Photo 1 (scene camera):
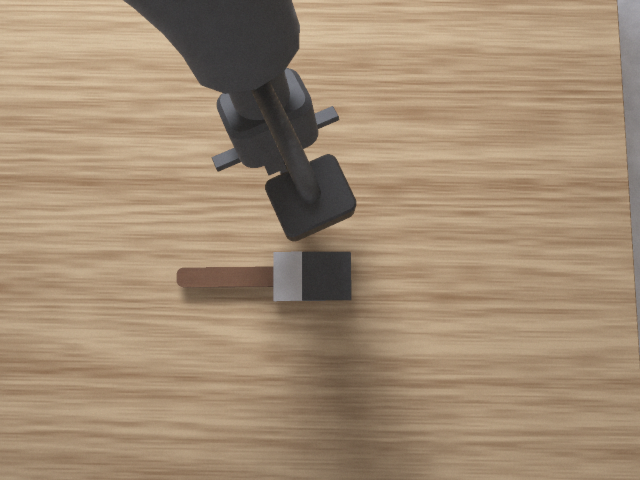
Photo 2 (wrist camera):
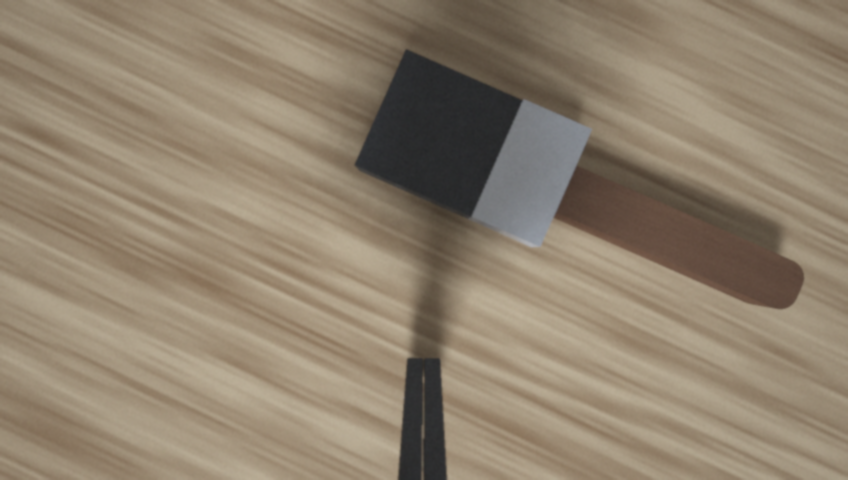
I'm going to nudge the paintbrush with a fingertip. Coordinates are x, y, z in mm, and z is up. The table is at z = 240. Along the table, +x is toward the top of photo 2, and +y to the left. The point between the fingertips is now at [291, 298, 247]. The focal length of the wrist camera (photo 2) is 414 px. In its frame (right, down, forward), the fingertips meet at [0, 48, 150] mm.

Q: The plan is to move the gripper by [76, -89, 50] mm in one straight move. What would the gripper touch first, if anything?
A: Nothing
